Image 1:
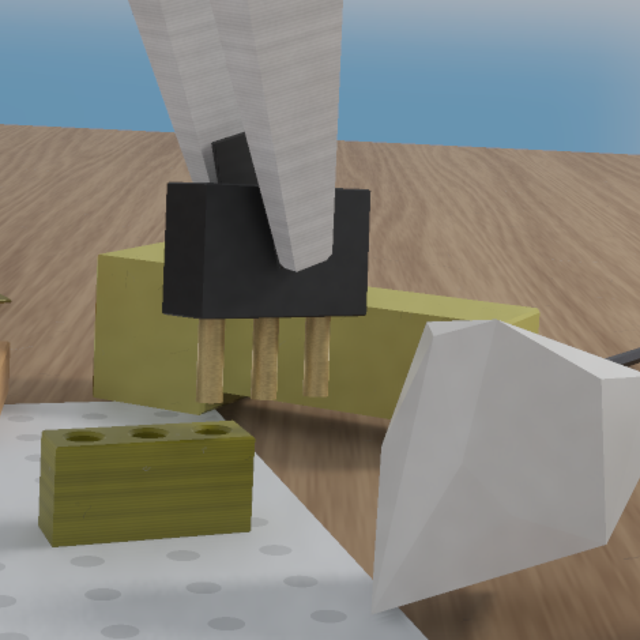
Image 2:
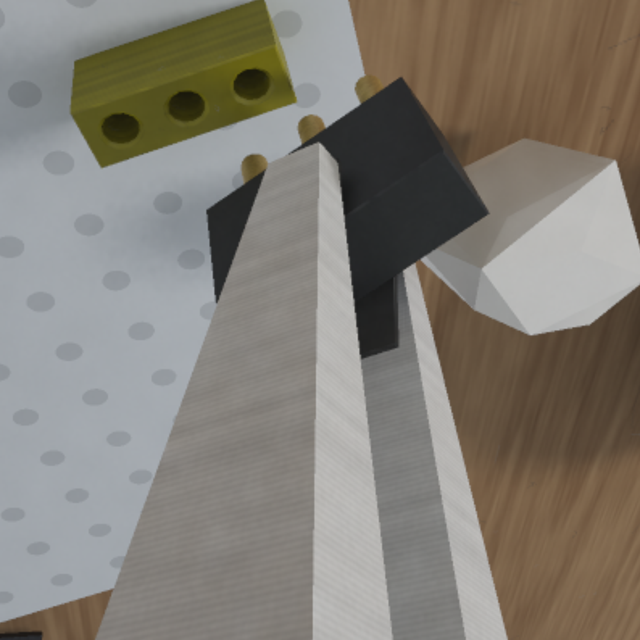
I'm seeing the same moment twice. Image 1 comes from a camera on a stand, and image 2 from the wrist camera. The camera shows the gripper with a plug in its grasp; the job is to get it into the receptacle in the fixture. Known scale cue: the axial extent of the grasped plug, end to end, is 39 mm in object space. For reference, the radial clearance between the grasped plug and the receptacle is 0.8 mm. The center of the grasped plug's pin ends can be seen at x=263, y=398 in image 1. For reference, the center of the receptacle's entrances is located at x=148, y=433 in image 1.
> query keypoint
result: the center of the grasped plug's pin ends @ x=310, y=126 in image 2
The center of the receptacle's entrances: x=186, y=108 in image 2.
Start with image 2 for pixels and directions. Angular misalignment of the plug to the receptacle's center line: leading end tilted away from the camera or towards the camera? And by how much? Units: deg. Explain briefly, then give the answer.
If it were straight, the plug would be seen about 35° from end-on
It's seen about 29° from end-on
Its back end leans 35 - 29 = 6° towards the camera, so its leading end points away from the camera
Answer: Away, 6 degrees
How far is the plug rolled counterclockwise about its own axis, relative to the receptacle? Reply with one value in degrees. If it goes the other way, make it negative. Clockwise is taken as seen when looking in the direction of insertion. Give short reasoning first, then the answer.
Across its leading end, its midline runs from x=244, y=172 to x=378, y=80
Matched to the receptacle, that would run from x=233, y=154 to x=388, y=99
So it's rolled about 17° counterclockwise
Answer: 17
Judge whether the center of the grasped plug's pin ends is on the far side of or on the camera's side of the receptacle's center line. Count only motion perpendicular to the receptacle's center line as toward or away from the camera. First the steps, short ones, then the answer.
Image 2: leading end at x=310, y=126, receptacle at x=186, y=108
Image 1: leading end at x=263, y=398, receptacle at x=148, y=433
Let g be the gap along the axis, d the offset away from image 2's camera, and s the offset to the right in image 2
s ≈ 20.4 mm
In image 2 it looks 4.9 mm out along the axis: 0.54 g + 0.83 d - 0.09 s = 4.9
In image 1 it looks 6.6 mm out along the axis: 0.97 g - 0.25 d + 0.02 s = 6.6
Solving: g = 7.3 mm, d = 3.4 mm
Answer: Far side
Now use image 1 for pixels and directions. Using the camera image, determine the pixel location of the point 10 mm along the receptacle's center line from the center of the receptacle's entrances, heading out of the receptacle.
x=151, y=379
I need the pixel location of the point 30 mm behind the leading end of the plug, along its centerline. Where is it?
x=269, y=236
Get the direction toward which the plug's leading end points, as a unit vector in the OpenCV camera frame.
[-0.03, 1.00, -0.03]
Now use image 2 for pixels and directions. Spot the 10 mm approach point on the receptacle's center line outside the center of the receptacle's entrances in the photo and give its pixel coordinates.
x=189, y=141
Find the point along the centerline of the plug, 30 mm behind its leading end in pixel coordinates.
x=342, y=221
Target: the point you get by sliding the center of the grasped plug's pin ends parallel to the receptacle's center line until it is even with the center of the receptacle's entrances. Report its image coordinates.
x=304, y=104
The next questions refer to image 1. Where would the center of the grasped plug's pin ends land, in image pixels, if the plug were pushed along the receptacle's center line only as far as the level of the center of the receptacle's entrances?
x=261, y=437
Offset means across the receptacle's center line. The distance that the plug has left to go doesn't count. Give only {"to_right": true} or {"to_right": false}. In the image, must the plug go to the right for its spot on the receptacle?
{"to_right": false}
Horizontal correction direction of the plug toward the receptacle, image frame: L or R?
L
